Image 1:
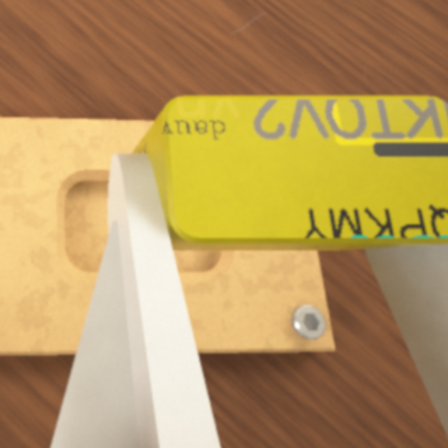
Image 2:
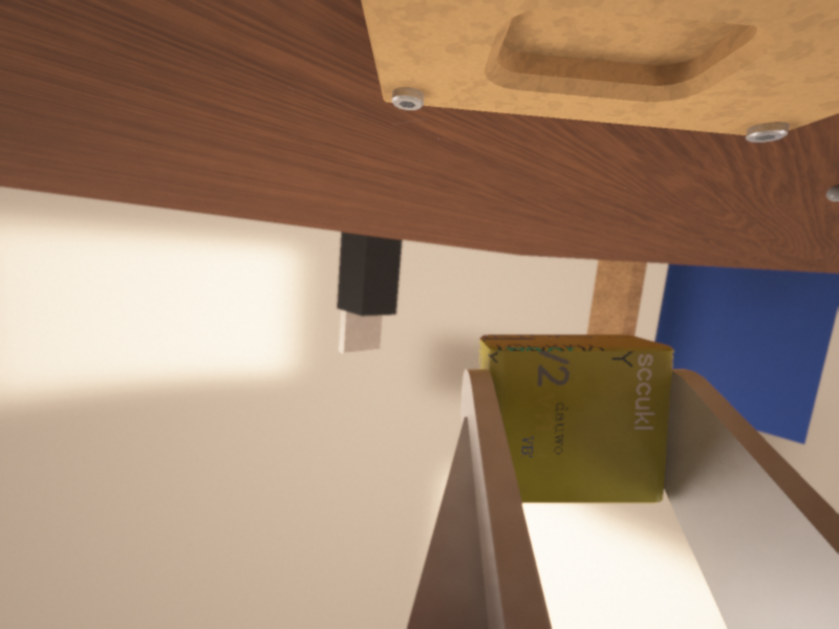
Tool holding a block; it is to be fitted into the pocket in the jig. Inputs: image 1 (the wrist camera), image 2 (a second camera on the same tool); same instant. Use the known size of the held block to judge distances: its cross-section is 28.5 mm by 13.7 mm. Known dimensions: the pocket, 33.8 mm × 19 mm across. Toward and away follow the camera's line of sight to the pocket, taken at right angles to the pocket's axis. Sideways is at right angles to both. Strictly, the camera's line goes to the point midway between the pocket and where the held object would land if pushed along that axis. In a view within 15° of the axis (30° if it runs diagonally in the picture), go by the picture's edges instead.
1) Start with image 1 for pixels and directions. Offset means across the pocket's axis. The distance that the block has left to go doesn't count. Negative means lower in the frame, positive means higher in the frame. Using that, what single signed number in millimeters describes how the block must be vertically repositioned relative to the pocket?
+1.5 mm
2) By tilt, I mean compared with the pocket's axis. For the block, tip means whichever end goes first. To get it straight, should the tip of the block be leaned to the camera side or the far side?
Lean it 5° to the camera side.
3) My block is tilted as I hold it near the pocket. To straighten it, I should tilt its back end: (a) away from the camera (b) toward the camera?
a
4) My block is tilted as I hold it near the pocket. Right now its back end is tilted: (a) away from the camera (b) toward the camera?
b
